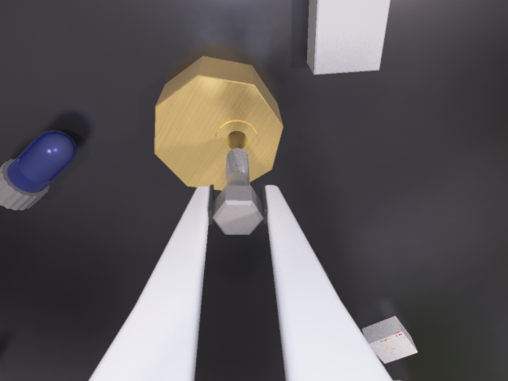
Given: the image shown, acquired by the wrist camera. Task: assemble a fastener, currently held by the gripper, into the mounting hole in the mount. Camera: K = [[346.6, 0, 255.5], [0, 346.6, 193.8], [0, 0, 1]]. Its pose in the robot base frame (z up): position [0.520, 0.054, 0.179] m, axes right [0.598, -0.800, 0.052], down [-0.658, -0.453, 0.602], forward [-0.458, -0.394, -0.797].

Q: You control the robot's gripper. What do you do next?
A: It's lined up and straight, so slide it straight in.
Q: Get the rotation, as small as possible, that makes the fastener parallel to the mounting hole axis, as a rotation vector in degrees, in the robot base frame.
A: [0, 0, 0]
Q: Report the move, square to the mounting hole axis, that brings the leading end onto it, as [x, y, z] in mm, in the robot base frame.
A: [0.0, 0.1, 0.0]
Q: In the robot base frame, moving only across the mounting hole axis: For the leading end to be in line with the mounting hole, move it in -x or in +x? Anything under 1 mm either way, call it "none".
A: none
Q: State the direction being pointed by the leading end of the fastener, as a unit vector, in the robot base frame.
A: [0.00, -0.01, -1.00]
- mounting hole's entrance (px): (236, 140)
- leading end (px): (237, 157)
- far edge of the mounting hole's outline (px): (237, 149)
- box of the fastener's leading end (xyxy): [226, 147, 248, 166]
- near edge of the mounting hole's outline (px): (236, 130)
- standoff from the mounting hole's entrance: 15.6 mm
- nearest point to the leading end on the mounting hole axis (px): (237, 157)
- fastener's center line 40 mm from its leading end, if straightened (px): (238, 215)
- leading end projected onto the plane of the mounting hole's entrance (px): (237, 140)
